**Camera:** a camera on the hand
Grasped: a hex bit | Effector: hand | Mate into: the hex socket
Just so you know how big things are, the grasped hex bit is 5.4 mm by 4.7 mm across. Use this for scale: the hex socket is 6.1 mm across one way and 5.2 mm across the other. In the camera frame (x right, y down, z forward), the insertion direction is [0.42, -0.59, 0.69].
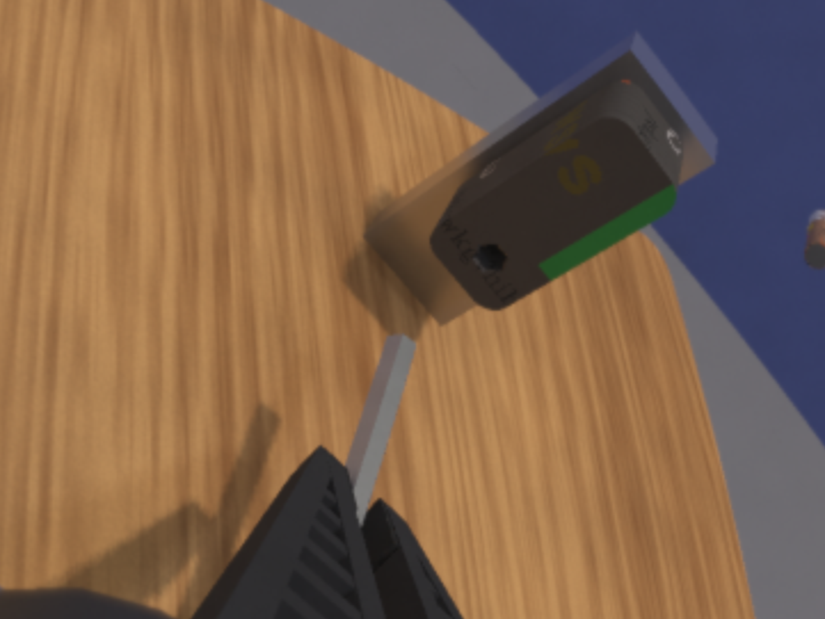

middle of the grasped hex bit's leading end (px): (401, 344)
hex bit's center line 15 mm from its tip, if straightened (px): (369, 401)
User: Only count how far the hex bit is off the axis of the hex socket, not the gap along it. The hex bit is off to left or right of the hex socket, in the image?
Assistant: Left
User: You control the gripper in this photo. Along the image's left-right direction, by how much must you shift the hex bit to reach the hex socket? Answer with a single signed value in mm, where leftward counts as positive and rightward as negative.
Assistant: -6.7 mm
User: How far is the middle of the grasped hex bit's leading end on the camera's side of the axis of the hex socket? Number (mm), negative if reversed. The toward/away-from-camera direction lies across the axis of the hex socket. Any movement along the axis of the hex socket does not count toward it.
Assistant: 4.7
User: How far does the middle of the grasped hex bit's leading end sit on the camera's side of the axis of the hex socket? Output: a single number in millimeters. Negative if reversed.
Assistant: 4.7
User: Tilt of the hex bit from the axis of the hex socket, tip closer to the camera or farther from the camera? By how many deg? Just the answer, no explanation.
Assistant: 7 deg closer
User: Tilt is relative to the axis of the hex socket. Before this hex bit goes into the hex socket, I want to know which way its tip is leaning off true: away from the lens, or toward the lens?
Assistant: Toward the lens
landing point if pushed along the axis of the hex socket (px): (468, 222)
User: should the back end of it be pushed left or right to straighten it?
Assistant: left
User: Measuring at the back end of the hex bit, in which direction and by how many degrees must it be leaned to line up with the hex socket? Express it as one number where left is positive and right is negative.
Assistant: +8°
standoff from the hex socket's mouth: 41.6 mm
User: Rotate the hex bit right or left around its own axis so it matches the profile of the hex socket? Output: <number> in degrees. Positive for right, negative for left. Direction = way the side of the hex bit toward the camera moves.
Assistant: 7
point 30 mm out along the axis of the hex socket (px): (448, 345)
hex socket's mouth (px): (490, 258)
